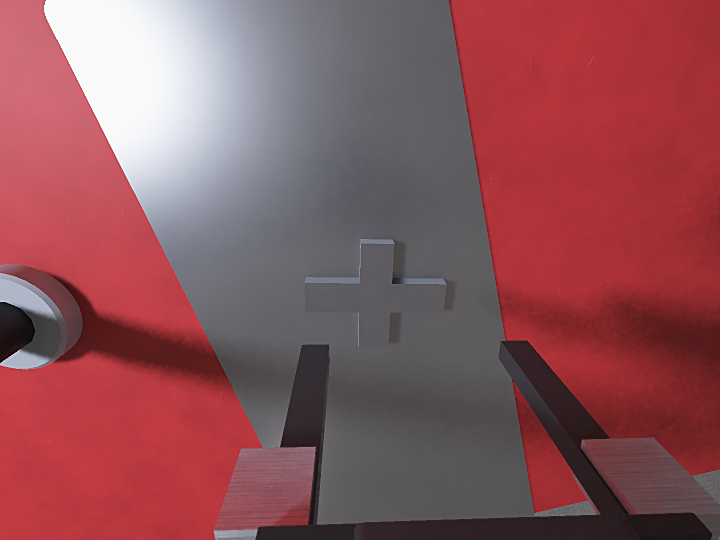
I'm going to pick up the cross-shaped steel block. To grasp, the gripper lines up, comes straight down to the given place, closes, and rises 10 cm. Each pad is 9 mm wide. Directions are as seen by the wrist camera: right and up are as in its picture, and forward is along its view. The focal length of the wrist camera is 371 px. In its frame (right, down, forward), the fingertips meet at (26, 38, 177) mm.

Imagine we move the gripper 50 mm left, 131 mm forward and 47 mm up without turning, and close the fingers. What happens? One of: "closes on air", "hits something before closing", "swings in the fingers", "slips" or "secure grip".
hits something before closing
